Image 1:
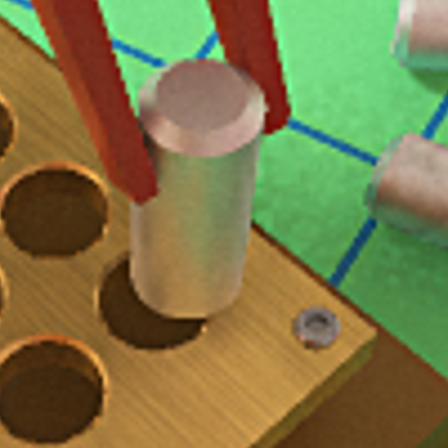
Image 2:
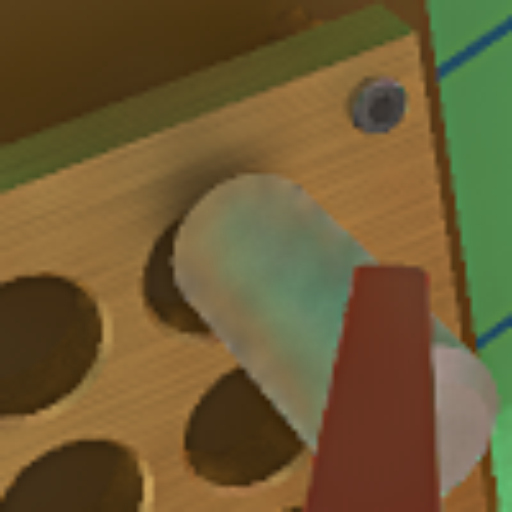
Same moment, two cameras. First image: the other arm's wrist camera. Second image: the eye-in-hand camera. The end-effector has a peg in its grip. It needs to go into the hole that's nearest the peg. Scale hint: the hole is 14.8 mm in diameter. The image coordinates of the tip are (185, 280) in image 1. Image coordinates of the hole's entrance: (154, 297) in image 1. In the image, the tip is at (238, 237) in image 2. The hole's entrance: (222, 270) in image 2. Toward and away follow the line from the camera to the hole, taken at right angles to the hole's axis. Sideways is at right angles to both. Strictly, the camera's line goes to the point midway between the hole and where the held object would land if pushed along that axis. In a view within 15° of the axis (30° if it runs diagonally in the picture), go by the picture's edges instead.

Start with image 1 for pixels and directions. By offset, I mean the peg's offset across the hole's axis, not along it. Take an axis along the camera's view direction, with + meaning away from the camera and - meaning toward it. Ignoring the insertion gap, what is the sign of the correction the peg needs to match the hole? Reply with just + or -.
-
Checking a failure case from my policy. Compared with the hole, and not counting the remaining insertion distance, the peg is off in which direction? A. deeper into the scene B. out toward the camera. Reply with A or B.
A
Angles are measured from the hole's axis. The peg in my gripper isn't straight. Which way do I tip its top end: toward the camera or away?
Toward the camera.
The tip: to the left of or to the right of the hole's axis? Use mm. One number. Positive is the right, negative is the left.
4
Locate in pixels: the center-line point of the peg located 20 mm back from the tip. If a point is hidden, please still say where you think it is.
(193, 189)
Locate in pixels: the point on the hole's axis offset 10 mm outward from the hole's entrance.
(155, 257)
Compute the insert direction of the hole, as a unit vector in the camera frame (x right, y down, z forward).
[0.10, 0.51, 0.85]
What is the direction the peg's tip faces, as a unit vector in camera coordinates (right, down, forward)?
[0.06, 0.56, 0.83]
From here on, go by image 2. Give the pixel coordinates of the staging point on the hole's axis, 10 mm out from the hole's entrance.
(267, 322)
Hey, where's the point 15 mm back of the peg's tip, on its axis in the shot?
(305, 309)
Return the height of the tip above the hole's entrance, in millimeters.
2
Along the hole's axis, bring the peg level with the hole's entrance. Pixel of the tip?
(231, 228)
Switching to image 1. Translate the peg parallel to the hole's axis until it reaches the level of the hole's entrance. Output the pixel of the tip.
(185, 286)
